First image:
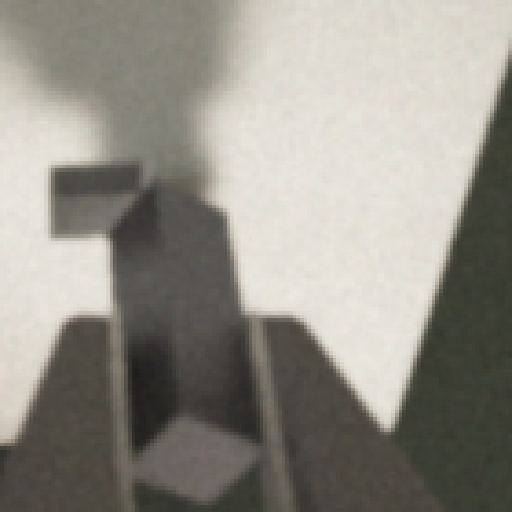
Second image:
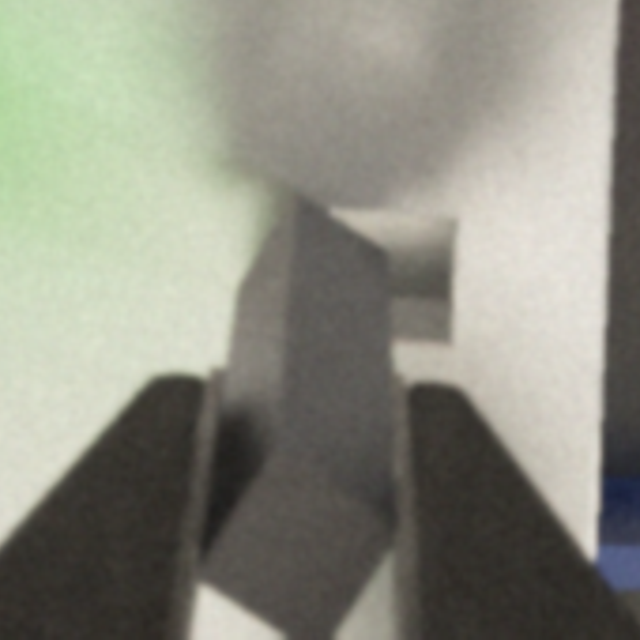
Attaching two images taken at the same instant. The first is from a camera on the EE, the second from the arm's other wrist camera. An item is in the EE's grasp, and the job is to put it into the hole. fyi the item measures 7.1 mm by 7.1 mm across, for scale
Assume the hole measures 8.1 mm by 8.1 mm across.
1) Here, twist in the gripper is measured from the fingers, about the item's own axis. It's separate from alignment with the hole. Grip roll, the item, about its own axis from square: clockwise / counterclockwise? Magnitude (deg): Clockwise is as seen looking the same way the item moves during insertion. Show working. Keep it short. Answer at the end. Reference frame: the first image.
Across its tip, its midline runs from x=130, y=206 to x=203, y=239
Square in the fingers, that would run from x=123, y=222 to x=211, y=222
So it's rolled about 30° clockwise
Answer: Clockwise, 30 deg

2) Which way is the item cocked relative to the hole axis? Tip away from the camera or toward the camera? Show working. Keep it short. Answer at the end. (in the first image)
Tip at x=167, y=222
20 mm back along its center line: x=189, y=415
If it were straight, that would be at x=200, y=419
The difference has a component of 5.3 px toward the camera
At about 8.78 px/mm, that's 5.3 / 8.78 = 0.6 mm
Its tail end leans asin(0.6 / 20) = 2° that way, so its tip points away from the camera
Answer: Away

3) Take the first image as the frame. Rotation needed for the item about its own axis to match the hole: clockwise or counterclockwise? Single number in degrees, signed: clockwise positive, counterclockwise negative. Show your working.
Across its tip, its midline runs from x=130, y=206 to x=203, y=239
Matched to the hole, that would run from x=123, y=222 to x=211, y=222
So it's rolled about 30° clockwise
Answer: -30

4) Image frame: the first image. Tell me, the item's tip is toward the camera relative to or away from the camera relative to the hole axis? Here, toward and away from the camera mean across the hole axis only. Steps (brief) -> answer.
The first image: tip at x=167, y=222, hole at x=100, y=202
The second image: tip at x=312, y=267, hole at x=394, y=278
Let g be the gap along the axis, d the offset away from the first image's camera, and s the offset to the right in the first image
s ≈ 5.1 mm
In the first image it looks 2.3 mm out along the axis: 0.68 g + 0.73 d - 0.03 s = 2.3
In the second image it looks -0.6 mm out along the axis: 0.47 g - 0.88 d + 0.1 s = -0.6
Solving: g = 1.4 mm, d = 2.0 mm
Answer: Away

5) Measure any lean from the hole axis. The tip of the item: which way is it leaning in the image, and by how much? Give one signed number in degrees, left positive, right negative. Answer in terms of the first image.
-2°

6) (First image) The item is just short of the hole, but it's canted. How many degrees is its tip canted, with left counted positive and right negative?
-2°

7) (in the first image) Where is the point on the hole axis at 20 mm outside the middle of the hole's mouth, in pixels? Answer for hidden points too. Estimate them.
x=122, y=396

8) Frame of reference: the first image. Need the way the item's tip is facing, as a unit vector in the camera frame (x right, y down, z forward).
[0.00, -0.67, 0.74]

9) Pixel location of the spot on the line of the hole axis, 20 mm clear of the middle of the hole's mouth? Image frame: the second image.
x=392, y=493

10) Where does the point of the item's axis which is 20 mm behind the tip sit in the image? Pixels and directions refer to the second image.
x=301, y=492

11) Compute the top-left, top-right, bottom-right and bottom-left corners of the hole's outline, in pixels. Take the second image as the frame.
x=336, y=212, x=459, y=219, x=453, y=346, x=329, y=338

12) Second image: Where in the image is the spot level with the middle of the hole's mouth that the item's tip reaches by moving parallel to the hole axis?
x=313, y=255

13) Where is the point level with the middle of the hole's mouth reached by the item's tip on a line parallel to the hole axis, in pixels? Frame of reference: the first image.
x=165, y=211
